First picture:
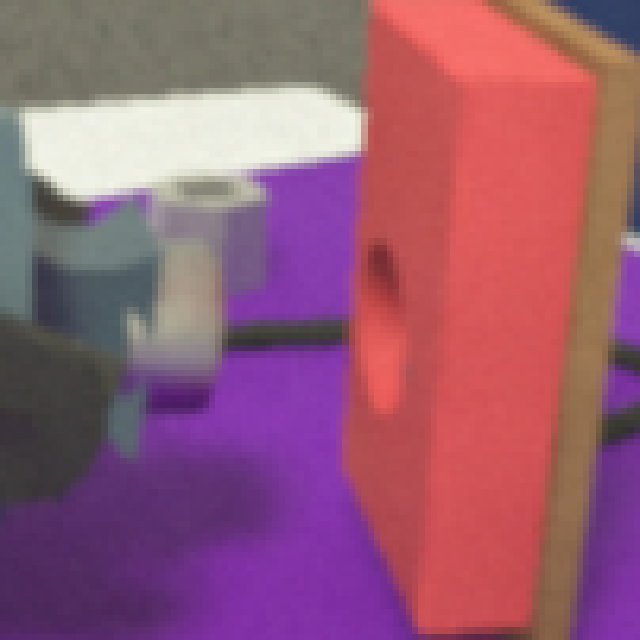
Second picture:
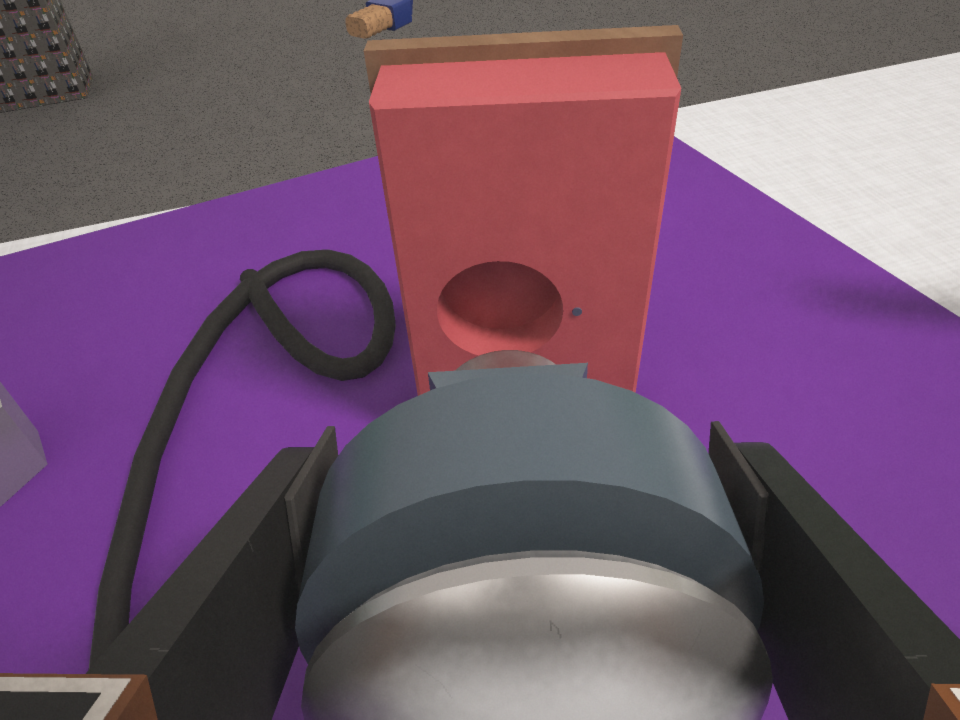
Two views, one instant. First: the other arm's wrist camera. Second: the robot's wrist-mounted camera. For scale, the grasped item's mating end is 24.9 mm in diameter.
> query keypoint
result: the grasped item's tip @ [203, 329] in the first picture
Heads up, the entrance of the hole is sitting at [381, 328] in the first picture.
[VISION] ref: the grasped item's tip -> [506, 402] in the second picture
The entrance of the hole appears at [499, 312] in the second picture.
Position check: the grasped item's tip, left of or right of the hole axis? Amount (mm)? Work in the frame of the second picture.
1.4 mm right
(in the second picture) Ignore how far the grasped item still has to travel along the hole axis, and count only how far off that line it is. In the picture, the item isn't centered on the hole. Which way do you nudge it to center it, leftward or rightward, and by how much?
Leftward, 1.4 mm
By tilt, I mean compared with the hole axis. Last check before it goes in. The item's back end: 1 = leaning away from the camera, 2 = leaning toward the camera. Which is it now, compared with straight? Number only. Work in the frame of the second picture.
2
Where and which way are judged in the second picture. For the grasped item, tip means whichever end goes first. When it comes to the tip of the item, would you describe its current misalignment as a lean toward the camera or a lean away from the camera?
Away
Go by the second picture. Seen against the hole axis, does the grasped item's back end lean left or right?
right
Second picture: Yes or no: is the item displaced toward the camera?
Yes
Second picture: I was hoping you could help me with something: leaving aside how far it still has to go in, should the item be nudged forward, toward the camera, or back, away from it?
back
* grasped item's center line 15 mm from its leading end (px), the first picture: [97, 324]
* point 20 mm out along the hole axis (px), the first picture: [247, 332]
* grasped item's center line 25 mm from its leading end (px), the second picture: [516, 512]
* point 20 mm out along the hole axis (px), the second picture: [499, 381]
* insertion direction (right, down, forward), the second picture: [0.03, -0.69, 0.72]
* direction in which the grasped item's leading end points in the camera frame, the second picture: [-0.02, -0.60, 0.80]
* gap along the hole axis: 26.6 mm
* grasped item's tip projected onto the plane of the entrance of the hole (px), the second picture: [506, 307]
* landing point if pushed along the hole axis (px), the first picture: [384, 323]
